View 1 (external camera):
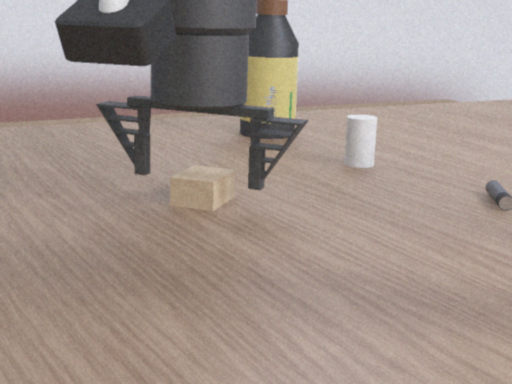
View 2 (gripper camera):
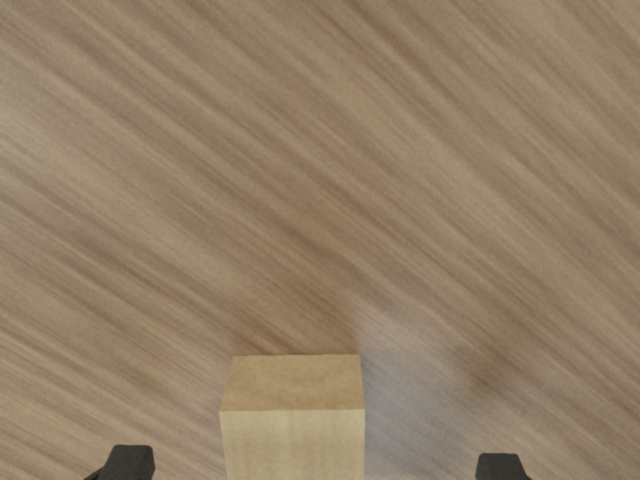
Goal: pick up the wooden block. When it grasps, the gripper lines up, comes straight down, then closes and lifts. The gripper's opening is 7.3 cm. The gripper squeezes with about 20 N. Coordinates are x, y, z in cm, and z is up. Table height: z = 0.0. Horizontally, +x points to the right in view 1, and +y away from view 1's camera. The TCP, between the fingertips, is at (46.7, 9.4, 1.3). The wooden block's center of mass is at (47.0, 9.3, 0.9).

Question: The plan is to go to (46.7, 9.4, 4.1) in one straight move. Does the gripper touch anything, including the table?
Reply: No.
